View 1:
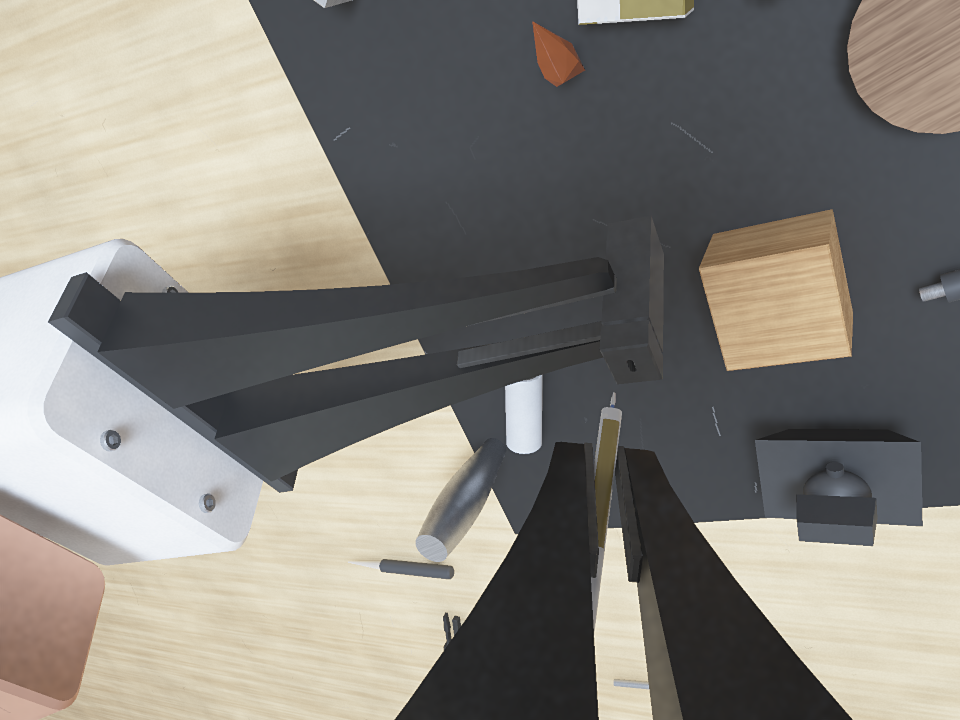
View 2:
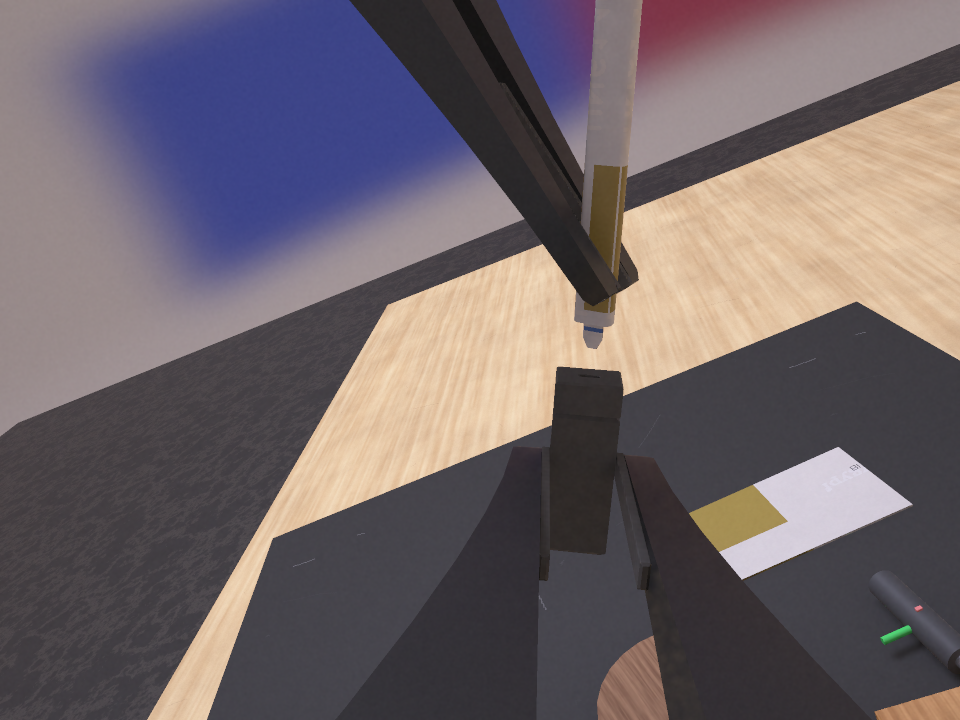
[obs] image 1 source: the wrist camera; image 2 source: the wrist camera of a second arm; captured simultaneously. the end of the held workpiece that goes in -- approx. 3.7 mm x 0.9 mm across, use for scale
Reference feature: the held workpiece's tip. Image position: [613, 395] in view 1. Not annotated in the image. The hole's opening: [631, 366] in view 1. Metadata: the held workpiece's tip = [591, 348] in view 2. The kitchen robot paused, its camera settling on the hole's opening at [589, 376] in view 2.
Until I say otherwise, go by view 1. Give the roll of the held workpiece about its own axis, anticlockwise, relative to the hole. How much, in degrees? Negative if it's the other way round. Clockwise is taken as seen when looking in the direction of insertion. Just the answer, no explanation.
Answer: -20
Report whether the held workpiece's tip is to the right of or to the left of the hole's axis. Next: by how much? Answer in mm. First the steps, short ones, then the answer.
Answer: Tip at [613, 395], hole at [631, 366]
Gap along the axis ≈ 6.4 mm
Pushed straight in, it lands at [615, 367]
Its miss has a component of 16.3 px to the left
Scale that way ≈ 5.17 px/mm
Offset = 16.3 / 5.17 = 3.2 mm
Final answer: Left, 3.2 mm
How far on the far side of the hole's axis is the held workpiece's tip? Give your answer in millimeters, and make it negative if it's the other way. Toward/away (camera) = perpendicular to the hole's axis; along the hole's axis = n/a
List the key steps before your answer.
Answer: View 1: tip at [613, 395], hole at [631, 366]
View 2: tip at [591, 348], hole at [589, 376]
Let g be the gap along the axis, d the offset away from view 1's camera, and s the offset to the right in view 1
s ≈ -3.2 mm
In view 1 it looks 5.7 mm out along the axis: 0.82 g + 0.57 d + 0.01 s = 5.7
In view 2 it looks 0.0 mm across the axis (right is positive): 0.97 d + 0.23 s = 0.0
Solving: g = 6.5 mm, d = 0.8 mm
Final answer: 0.8
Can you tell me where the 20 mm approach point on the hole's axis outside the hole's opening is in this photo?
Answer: [628, 456]
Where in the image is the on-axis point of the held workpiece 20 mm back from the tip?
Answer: [601, 488]
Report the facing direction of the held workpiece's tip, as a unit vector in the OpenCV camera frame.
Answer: [0.21, -0.81, 0.55]
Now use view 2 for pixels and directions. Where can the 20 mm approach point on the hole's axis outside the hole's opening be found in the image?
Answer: [599, 270]
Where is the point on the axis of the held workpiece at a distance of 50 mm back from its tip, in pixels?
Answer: [615, 47]
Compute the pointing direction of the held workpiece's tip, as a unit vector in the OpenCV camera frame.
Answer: [-0.02, 0.93, 0.37]
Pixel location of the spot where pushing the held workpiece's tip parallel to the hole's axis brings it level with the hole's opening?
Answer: [588, 381]
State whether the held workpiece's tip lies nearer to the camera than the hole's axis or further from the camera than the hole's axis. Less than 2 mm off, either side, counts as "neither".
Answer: Nearer
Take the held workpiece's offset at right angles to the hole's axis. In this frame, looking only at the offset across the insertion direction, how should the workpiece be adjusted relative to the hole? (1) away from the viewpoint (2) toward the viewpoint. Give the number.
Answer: 1
